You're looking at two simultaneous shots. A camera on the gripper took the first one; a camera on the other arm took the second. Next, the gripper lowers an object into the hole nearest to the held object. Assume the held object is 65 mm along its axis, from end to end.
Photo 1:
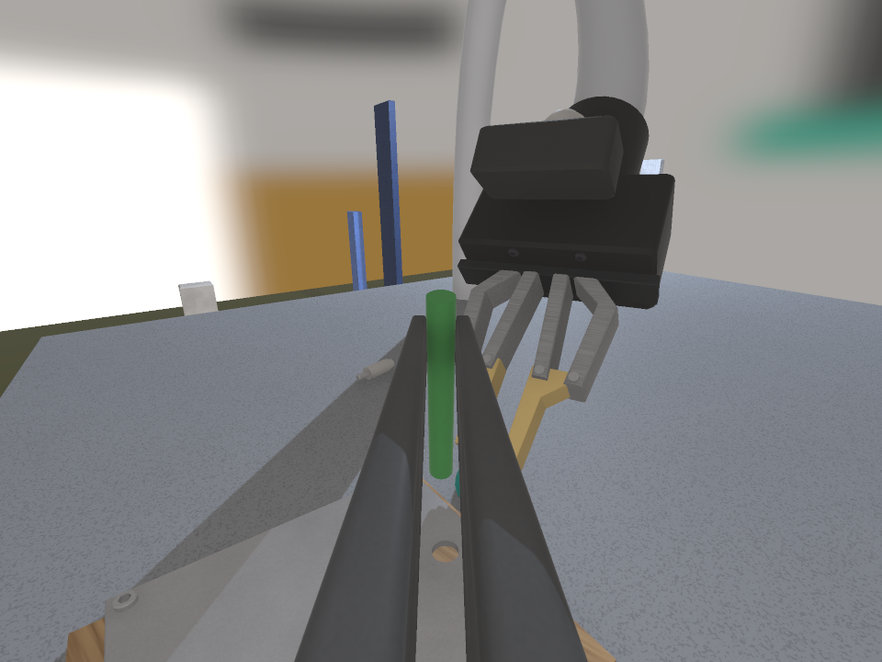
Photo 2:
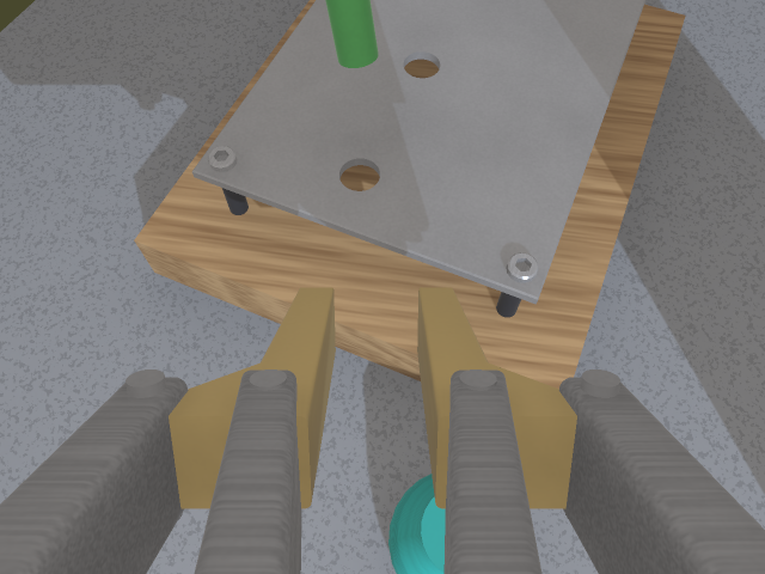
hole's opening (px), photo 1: [445, 551]
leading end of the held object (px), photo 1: [441, 469]
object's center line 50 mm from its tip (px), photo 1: [441, 345]
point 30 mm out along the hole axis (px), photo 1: [444, 480]
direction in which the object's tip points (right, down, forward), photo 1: [0.00, 0.84, 0.53]
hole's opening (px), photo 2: [359, 174]
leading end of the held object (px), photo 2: [358, 56]
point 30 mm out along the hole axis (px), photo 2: [354, 78]
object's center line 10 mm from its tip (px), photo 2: [348, 5]
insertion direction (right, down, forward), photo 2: [0.00, 0.47, 0.88]
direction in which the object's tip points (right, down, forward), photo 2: [0.13, 0.63, 0.76]
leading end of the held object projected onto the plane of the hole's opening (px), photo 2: [363, 171]
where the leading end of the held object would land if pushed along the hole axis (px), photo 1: [442, 551]
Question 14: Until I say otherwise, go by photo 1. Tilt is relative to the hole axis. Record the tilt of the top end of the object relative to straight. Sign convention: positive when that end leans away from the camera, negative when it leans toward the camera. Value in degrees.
-13.8°
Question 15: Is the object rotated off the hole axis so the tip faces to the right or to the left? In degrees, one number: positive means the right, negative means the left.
-0.7
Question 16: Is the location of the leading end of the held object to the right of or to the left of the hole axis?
left
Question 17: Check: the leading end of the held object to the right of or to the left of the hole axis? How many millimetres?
left, 1.1 mm
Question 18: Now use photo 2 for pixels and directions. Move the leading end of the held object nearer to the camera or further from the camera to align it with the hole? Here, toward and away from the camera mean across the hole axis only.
nearer
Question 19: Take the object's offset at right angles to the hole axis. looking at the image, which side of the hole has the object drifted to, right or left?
right
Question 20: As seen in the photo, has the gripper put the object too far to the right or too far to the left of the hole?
It has put it too far to the right.
